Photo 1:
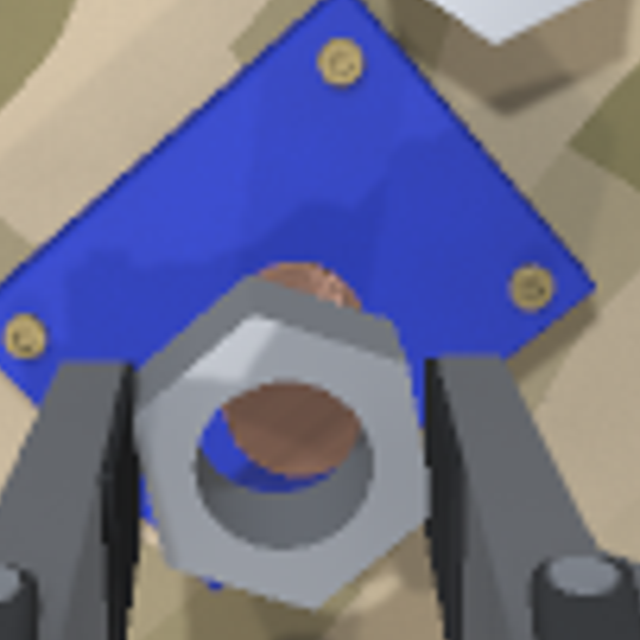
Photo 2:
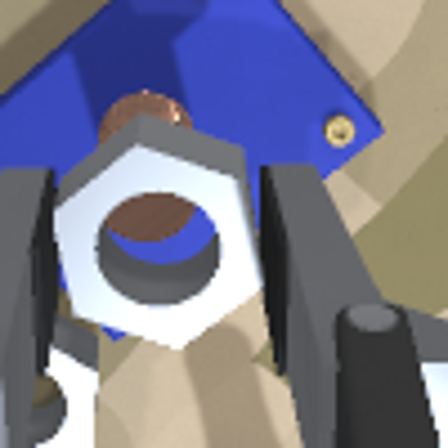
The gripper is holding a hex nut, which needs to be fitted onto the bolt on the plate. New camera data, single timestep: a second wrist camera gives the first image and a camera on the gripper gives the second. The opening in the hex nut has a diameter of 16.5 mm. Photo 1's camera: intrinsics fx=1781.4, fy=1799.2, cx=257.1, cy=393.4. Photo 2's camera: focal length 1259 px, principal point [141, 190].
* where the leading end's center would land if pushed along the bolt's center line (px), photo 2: [161, 199]
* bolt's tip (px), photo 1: [299, 407]
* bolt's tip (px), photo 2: [145, 194]
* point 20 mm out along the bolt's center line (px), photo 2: [145, 249]
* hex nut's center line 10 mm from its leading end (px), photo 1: [282, 452]
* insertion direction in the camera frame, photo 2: [0.01, -0.35, 0.94]
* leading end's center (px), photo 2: [161, 210]
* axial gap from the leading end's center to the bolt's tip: 4.2 mm
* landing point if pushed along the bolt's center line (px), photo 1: [277, 400]
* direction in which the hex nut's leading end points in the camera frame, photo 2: [0.05, -0.37, 0.93]
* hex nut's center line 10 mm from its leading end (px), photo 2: [159, 239]
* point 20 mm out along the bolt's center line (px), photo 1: [302, 487]
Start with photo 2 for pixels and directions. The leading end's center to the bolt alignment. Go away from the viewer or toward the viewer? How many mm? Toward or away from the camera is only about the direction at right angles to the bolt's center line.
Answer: toward, 0.8 mm
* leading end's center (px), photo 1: [277, 415]
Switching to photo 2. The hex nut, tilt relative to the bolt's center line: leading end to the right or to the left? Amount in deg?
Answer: right, 2 degrees
